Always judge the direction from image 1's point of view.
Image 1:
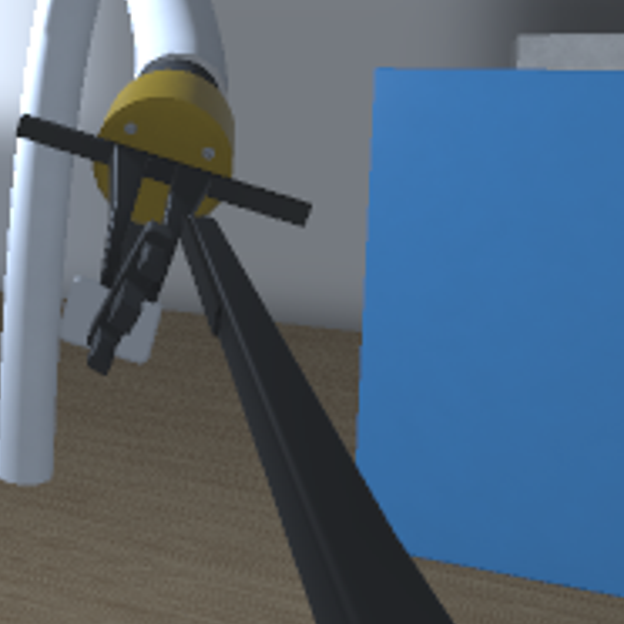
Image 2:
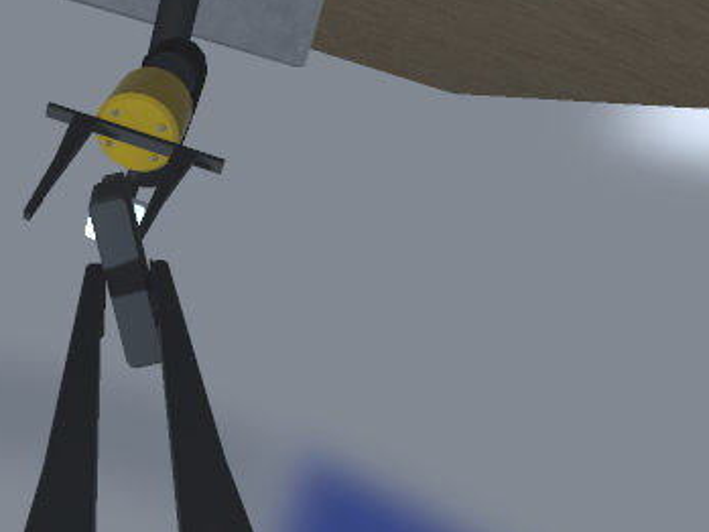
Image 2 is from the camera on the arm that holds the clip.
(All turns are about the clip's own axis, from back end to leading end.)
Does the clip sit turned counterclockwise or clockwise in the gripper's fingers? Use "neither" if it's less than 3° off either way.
clockwise
